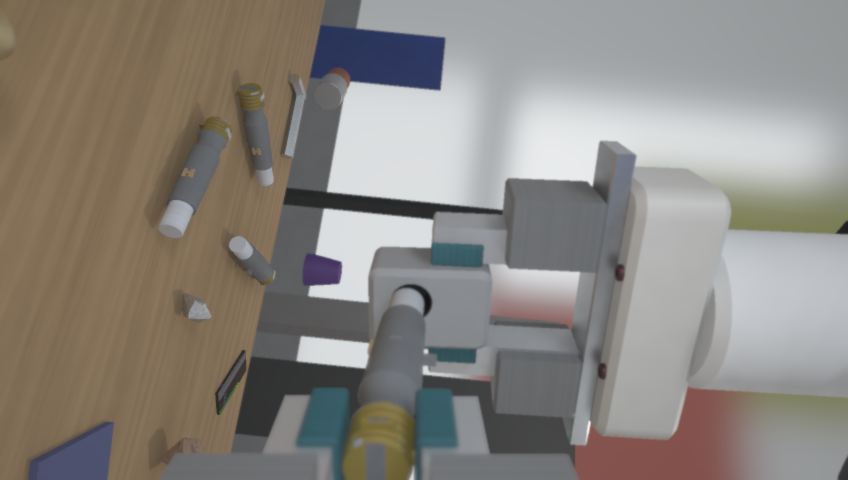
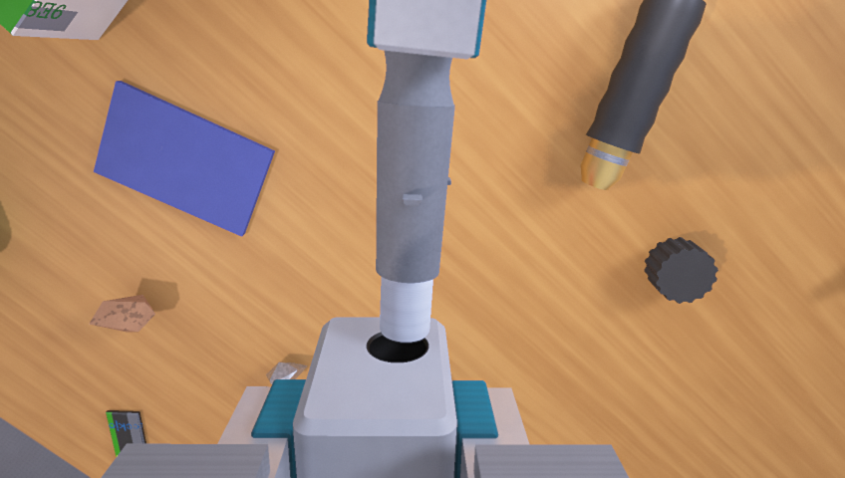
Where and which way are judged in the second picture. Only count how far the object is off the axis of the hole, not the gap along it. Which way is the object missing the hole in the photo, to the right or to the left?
It's missing it to the right.
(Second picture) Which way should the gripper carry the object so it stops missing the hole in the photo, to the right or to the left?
It should carry it to the left.
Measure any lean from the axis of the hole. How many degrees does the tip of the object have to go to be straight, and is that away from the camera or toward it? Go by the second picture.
2°, away from the camera
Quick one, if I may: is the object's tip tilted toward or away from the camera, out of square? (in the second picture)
Toward
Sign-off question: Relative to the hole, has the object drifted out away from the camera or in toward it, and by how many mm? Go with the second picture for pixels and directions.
Out away from the camera, 1 mm
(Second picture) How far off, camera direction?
1 mm too far from the camera.
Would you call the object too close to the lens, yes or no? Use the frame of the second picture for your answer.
No
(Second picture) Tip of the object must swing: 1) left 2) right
2
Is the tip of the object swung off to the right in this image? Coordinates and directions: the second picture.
No.
